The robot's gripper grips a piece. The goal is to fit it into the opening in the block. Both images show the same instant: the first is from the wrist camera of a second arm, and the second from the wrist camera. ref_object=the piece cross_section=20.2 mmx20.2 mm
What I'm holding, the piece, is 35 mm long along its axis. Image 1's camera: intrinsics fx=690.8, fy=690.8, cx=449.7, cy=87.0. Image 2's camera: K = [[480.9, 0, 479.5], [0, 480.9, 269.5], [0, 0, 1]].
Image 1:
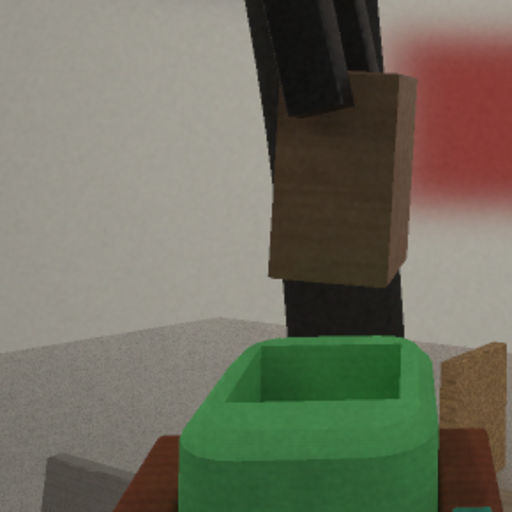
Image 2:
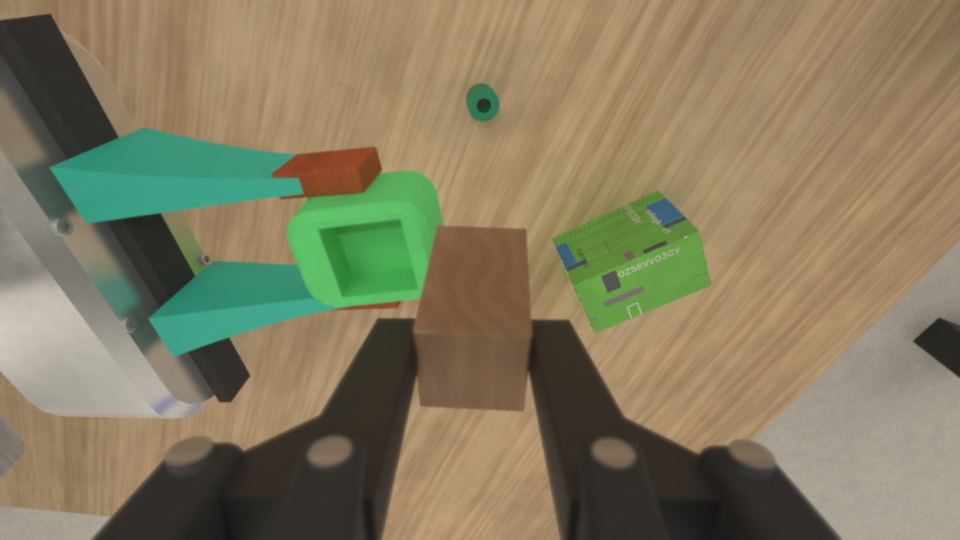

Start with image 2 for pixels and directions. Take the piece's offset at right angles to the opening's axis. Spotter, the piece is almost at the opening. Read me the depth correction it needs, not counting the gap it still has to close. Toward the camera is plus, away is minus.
-11.3 mm

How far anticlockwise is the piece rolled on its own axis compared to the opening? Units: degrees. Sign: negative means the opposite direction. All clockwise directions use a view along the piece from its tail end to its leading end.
-9.1

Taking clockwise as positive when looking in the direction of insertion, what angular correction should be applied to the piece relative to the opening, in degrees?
-9.1°

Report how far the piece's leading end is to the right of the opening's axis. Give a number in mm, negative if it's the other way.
+26.9

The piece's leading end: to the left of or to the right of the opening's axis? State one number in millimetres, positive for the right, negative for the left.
+26.9

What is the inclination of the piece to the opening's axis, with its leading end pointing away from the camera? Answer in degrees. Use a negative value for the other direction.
-3.7

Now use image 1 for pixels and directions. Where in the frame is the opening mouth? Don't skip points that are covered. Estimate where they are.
(323, 369)

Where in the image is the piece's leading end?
(342, 269)

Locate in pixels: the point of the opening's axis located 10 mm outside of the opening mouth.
(323, 295)

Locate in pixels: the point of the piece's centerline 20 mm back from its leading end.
(348, 157)

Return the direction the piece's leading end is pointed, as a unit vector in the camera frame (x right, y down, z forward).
[-0.06, 1.00, -0.01]

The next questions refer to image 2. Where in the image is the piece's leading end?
(481, 262)

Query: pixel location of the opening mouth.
(369, 260)

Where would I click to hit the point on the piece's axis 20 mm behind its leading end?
(476, 318)

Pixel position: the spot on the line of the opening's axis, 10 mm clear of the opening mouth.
(361, 282)

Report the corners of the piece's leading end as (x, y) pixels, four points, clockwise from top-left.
(439, 226), (524, 229), (518, 295), (442, 292)

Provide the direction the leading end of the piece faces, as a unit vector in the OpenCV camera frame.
[0.05, -0.59, 0.81]

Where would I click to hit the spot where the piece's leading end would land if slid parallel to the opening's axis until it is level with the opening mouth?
(481, 246)

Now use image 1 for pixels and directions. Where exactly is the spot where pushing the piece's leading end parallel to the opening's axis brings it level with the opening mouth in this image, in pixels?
(341, 311)

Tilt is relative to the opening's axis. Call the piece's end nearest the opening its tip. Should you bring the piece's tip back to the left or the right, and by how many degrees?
The right, 2.8°

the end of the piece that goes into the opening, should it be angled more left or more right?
right

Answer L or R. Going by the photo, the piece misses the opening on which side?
R

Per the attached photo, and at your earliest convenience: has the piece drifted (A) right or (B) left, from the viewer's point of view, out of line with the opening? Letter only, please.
A
